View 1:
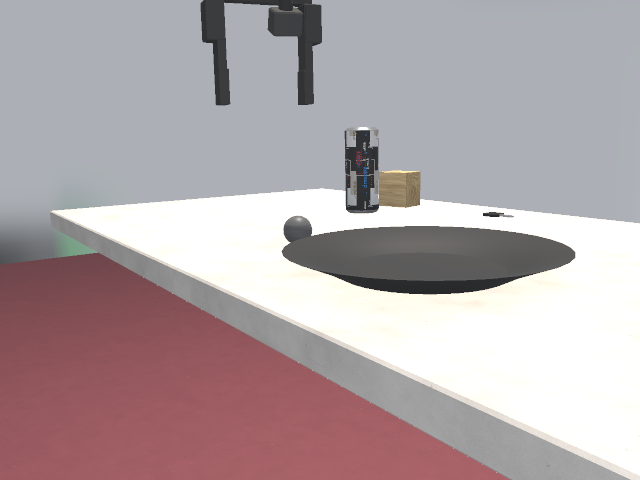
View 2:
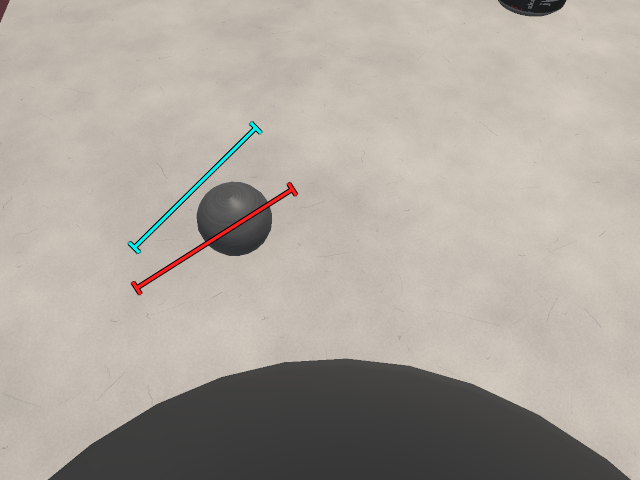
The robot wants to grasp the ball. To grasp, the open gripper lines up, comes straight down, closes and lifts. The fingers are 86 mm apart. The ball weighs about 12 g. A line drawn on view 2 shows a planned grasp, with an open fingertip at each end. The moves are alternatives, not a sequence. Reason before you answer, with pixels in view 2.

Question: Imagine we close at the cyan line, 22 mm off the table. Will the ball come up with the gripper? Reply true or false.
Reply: Open fingertips: (134, 247) and (255, 127)
Way in: clear.
The fingers overlap it by 6 mm from their tips.
They only catch its edge, so the first finger pushes it aside.
Answer: false

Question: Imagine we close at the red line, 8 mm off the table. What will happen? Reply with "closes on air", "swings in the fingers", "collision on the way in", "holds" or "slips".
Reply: Open fingertips: (136, 288) and (292, 189)
Way in: clear.
The fingers overlap it by 26 mm from their tips.
Width at the pads: 33 mm
Once gripped, the pads press on it head-on.
Weight: about 12 g
Center of mass: (235, 219), 3 mm horizontally from the middle of where it's gripped
The pads can hold that.
Answer: holds
